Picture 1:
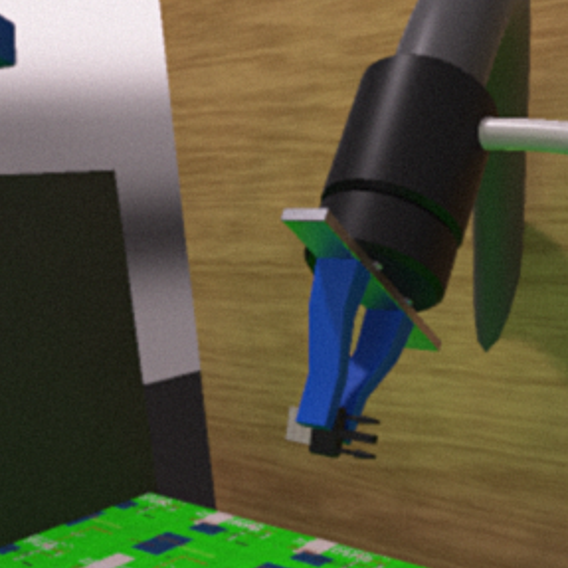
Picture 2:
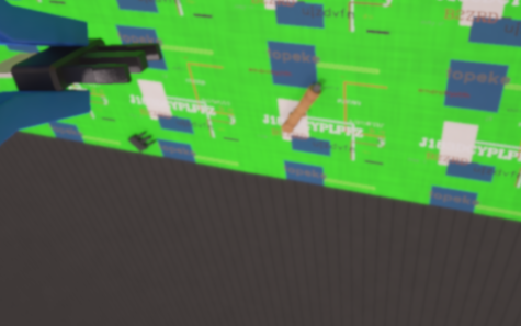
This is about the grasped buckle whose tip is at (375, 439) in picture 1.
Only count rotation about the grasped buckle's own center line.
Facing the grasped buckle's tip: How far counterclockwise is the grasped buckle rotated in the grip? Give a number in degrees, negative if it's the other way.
22
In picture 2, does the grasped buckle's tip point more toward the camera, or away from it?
toward
